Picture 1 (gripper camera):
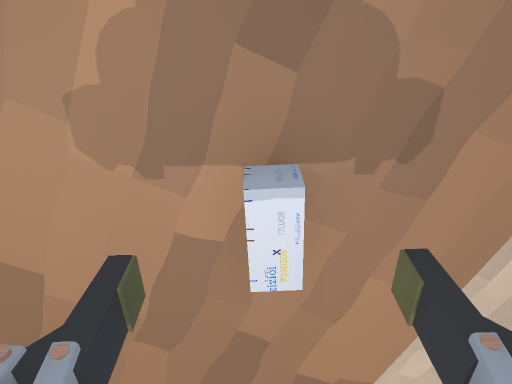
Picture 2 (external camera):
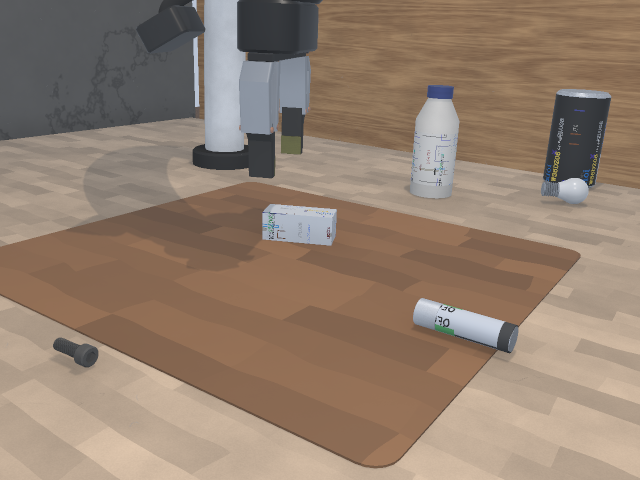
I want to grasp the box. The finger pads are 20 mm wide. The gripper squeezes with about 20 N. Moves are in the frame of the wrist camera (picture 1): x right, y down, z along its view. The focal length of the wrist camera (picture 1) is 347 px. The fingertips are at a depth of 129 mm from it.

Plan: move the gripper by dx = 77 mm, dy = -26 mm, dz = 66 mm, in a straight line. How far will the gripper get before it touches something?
About 67 mm

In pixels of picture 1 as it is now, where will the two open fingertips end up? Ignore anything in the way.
(318, 201) and (485, 198)

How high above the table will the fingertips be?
1 mm

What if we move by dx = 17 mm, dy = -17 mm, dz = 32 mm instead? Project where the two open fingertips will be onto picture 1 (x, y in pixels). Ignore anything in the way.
(200, 222) and (403, 218)

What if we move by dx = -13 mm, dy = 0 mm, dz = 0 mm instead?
(107, 275) and (360, 270)
